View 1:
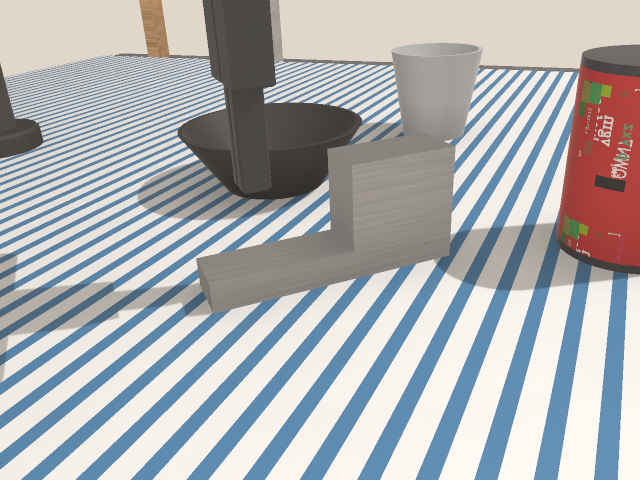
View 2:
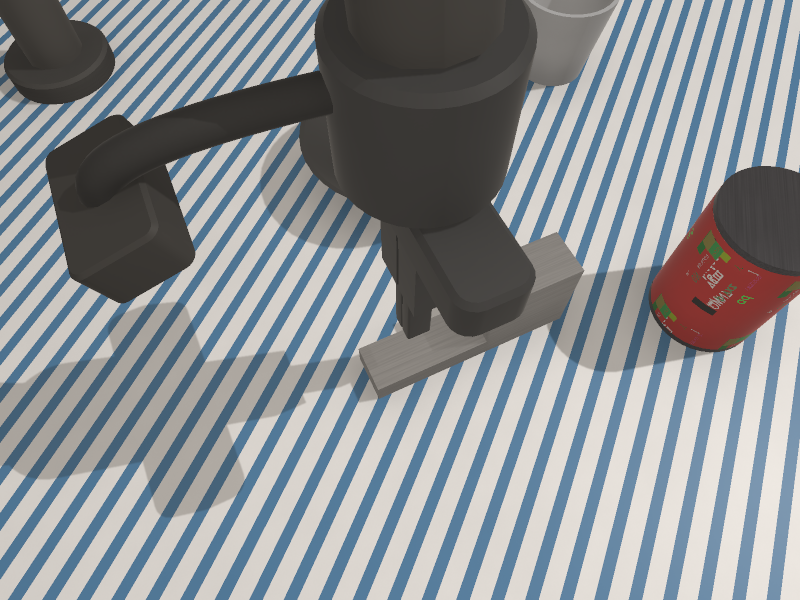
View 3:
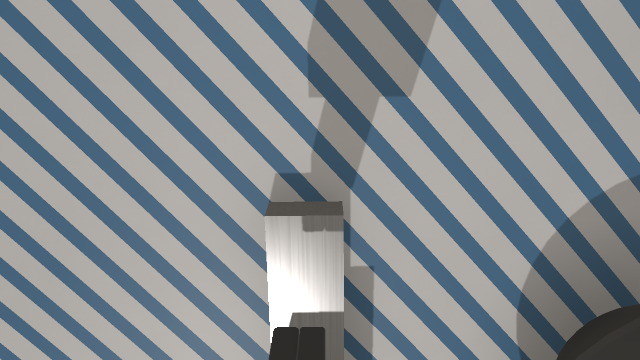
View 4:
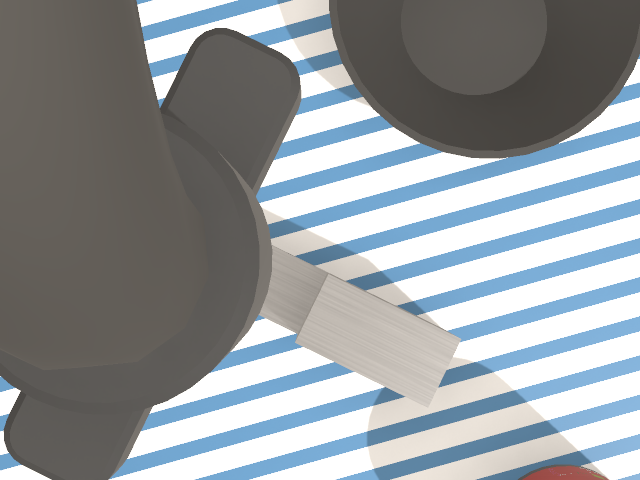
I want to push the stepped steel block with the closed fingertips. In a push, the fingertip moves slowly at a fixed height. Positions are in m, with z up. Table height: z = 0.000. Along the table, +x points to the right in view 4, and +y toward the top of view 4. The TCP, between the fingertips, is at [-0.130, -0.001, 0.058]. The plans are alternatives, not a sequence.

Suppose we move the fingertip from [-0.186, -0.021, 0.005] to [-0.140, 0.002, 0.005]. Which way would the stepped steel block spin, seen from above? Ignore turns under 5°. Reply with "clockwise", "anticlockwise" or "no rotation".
clockwise

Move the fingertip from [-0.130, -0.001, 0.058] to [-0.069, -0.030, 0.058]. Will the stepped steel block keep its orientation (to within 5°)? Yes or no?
Yes

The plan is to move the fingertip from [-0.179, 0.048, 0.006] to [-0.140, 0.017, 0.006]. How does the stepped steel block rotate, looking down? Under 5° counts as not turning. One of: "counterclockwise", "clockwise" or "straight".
straight

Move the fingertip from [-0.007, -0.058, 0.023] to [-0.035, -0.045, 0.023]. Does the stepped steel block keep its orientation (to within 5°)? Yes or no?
Yes

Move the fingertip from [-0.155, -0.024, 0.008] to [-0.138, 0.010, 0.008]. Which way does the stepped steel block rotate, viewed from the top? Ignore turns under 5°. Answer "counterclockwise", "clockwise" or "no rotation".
clockwise

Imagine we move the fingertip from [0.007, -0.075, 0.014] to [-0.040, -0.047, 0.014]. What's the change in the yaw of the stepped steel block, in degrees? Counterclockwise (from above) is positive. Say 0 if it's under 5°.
0
